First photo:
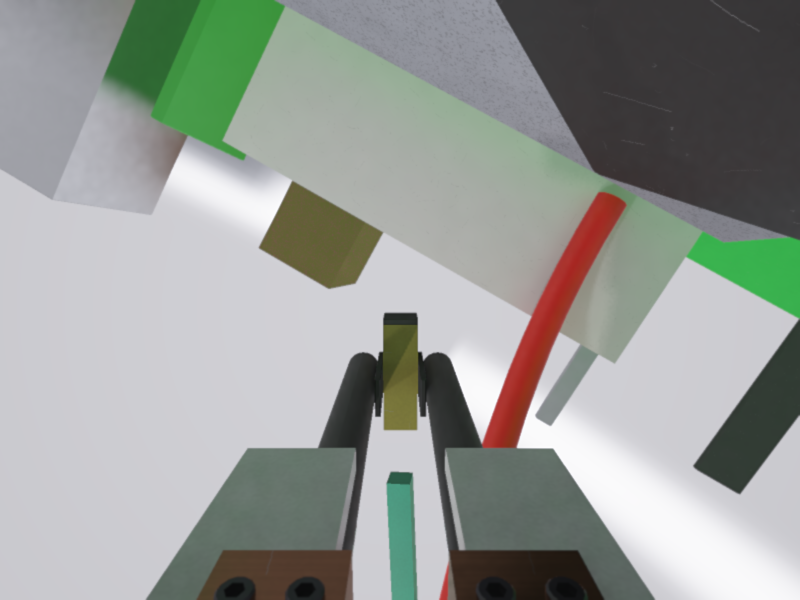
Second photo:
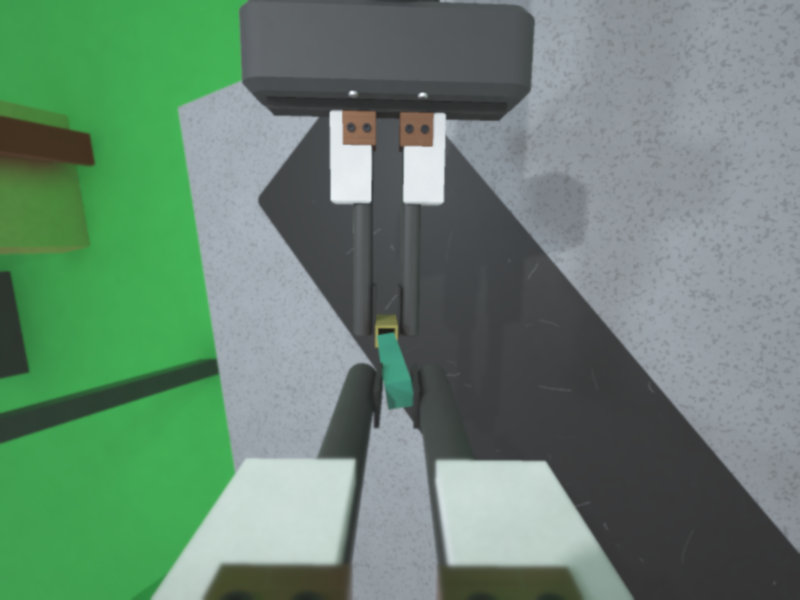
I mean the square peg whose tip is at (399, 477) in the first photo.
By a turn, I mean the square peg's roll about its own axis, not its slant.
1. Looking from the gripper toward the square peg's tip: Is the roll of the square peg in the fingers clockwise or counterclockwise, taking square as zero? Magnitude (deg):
counterclockwise, 9°
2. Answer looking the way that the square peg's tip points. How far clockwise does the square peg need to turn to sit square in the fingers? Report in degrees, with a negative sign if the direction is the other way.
9
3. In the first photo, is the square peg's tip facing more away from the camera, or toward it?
toward
